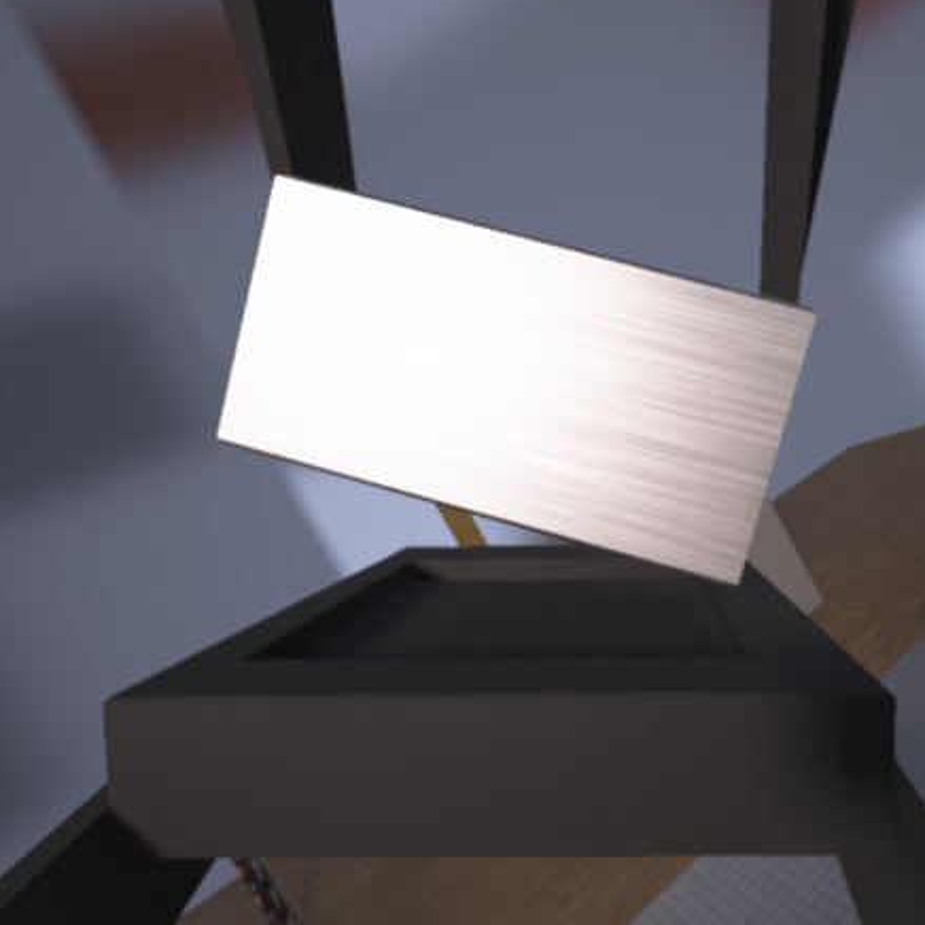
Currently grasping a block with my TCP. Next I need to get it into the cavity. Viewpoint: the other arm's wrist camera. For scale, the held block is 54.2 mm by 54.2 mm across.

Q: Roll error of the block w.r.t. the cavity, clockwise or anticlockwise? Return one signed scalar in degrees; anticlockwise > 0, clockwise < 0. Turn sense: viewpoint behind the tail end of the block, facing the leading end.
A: -4

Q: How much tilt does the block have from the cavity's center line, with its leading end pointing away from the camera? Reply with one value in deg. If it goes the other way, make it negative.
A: 2

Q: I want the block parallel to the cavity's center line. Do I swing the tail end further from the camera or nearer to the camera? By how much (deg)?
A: further, 2°

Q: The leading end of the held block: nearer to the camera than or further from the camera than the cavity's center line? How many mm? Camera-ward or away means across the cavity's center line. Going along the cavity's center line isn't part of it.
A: nearer, 9 mm

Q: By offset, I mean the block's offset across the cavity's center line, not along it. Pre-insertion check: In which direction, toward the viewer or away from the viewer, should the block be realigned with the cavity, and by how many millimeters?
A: Away from the viewer, 9 mm

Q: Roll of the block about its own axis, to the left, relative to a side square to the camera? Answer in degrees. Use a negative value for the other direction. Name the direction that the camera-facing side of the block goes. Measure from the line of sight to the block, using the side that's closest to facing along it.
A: 10

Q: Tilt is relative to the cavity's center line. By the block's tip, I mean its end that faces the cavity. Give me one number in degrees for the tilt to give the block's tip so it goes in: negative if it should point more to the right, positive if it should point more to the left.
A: -16°

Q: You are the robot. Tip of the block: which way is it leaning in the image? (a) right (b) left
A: b
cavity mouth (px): (537, 593)
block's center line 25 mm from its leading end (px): (571, 322)
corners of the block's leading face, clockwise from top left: (225, 444), (419, 447), (696, 524), (729, 587)
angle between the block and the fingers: 23°
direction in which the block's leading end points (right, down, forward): [-0.26, 0.96, 0.07]
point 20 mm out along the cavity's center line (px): (535, 467)
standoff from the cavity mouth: 16 mm
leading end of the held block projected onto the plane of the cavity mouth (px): (528, 609)
